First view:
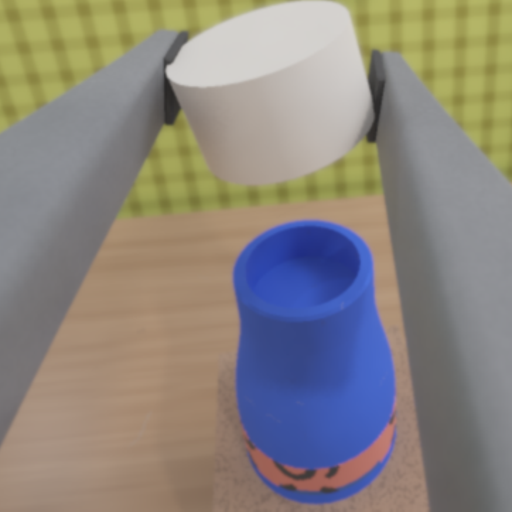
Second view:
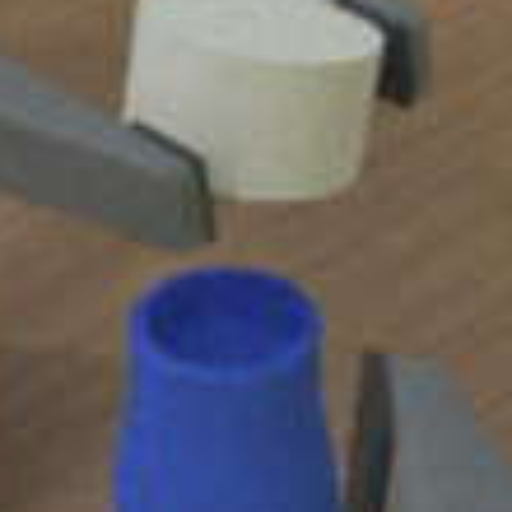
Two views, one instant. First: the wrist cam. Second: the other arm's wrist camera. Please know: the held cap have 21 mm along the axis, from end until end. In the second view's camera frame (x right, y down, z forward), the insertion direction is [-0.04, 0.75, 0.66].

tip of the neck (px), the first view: x=302, y=263
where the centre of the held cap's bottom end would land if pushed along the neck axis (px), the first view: x=303, y=253
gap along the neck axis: 33 mm
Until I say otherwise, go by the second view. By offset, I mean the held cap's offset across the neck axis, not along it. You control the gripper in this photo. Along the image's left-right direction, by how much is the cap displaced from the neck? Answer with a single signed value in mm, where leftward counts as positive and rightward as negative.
-2 mm
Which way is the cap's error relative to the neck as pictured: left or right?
Right
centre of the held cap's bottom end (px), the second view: x=239, y=151
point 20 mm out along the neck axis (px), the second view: x=225, y=216
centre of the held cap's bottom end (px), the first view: x=289, y=130
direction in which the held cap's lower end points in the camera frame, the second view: [-0.17, 0.83, 0.53]
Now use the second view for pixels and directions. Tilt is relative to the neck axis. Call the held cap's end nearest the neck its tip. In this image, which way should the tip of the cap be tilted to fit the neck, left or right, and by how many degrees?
Right, 8 degrees
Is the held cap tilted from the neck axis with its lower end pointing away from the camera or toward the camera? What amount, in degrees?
toward, 8°
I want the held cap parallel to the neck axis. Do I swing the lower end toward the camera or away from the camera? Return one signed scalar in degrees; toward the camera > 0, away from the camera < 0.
-8
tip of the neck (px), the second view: x=225, y=318
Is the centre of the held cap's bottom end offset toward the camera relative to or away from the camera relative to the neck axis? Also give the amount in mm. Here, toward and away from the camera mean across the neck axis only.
toward, 2 mm
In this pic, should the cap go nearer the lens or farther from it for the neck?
Farther
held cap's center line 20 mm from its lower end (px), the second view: x=259, y=28
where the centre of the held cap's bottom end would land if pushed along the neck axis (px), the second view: x=238, y=327
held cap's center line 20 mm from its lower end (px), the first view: x=259, y=44
